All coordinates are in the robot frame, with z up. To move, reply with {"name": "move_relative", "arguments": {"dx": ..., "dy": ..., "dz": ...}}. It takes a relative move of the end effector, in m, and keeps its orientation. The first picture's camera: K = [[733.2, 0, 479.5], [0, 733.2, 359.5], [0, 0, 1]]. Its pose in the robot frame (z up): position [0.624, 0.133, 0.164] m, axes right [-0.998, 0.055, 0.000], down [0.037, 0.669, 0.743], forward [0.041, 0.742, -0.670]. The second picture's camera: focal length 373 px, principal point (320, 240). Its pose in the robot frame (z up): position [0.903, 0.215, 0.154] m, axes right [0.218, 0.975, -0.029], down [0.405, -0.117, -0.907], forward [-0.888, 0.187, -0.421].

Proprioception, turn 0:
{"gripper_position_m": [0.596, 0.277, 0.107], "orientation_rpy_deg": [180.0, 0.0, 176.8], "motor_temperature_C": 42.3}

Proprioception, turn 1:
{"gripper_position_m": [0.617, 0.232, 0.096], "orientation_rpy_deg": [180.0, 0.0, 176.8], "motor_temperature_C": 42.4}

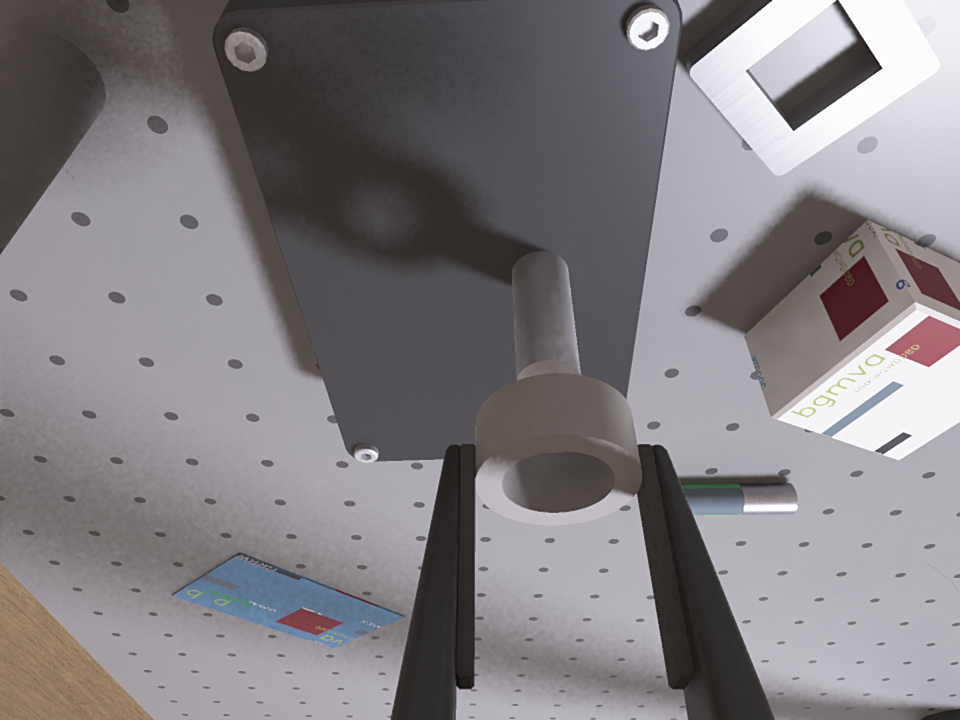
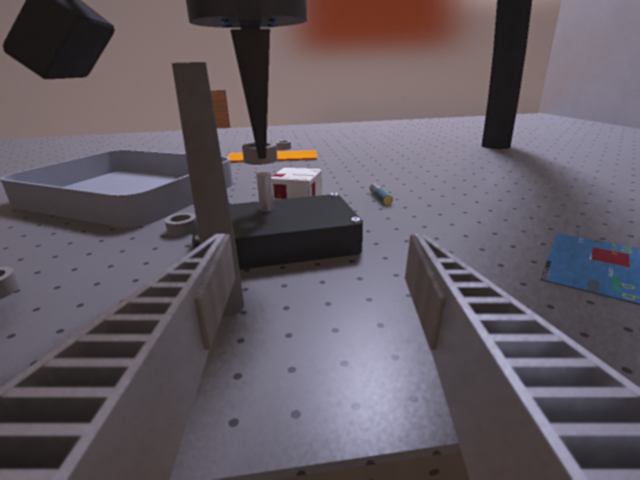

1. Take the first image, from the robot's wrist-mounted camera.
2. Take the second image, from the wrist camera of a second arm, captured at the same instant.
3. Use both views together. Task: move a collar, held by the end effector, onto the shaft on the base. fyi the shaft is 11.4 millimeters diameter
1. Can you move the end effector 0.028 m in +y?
{"name": "move_relative", "arguments": {"dx": 0.000, "dy": 0.028, "dz": 0.000}}
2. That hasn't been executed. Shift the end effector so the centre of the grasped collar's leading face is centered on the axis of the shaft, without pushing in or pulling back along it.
{"name": "move_relative", "arguments": {"dx": 0.000, "dy": 0.001, "dz": 0.000}}
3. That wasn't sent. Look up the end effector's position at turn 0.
[0.596, 0.277, 0.107]
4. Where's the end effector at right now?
[0.617, 0.232, 0.096]
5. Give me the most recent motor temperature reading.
42.4 C
